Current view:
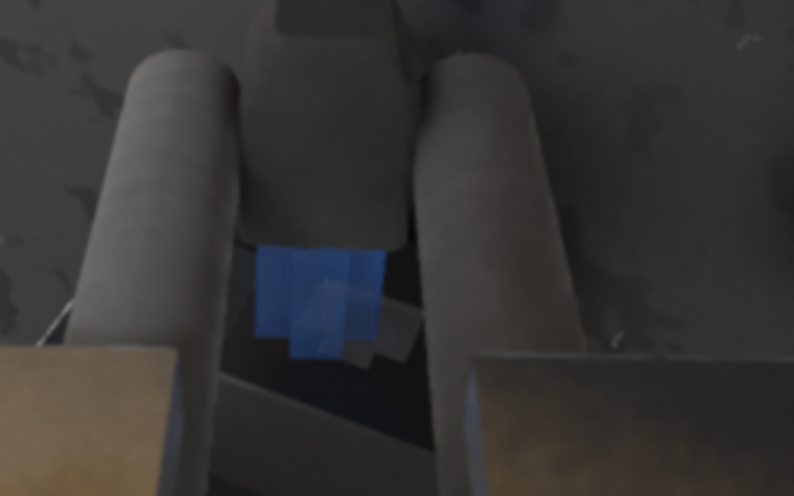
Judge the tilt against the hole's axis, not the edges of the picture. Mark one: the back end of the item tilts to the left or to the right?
right
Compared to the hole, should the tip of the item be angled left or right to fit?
Right.
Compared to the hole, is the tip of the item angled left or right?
Left.
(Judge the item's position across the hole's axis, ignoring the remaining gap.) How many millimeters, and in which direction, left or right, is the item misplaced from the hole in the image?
5 mm, left
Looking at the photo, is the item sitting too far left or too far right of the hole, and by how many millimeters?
Too far left, 5 mm
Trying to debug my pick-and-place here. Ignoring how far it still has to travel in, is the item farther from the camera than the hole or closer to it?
Closer
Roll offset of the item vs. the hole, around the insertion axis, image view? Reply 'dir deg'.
ccw 22
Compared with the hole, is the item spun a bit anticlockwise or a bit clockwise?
anticlockwise
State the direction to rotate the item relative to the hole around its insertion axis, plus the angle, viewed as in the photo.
clockwise, 22°
